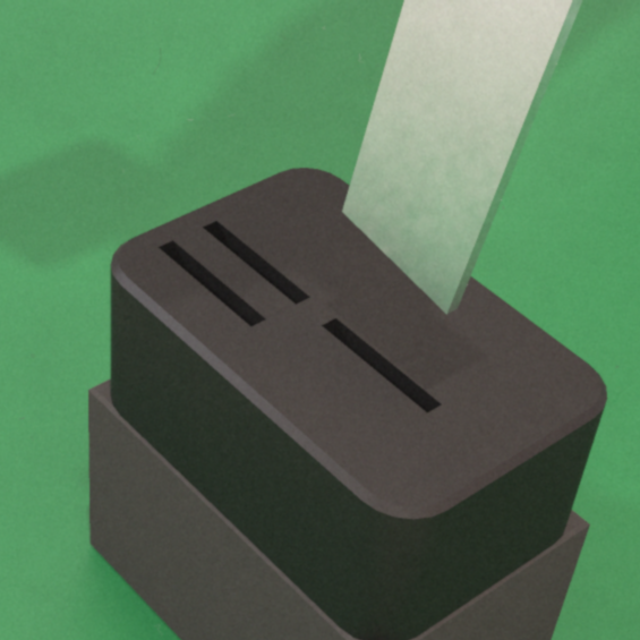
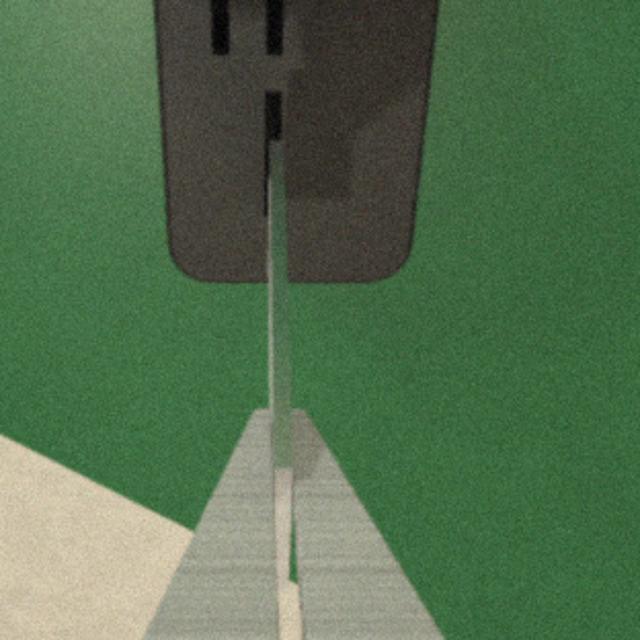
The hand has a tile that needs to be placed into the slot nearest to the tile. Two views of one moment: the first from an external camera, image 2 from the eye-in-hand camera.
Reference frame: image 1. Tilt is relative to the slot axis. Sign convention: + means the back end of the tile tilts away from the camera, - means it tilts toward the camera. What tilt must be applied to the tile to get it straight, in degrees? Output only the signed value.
+6

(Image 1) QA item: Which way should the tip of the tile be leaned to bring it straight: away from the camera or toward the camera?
The tip should be leaned 6° toward the camera.
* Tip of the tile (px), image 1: (398, 259)
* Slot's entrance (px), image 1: (380, 364)
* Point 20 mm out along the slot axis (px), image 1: (392, 292)
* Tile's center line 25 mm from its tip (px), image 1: (430, 168)
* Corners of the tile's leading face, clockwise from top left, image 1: (341, 212), (352, 207), (457, 309), (446, 315)
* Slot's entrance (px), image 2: (272, 156)
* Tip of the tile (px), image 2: (275, 202)
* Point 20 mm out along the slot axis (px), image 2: (274, 187)
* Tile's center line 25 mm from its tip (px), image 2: (276, 268)
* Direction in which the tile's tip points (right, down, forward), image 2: [0.01, -0.72, 0.69]
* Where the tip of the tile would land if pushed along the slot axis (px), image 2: (273, 156)
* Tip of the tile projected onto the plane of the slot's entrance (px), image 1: (380, 364)
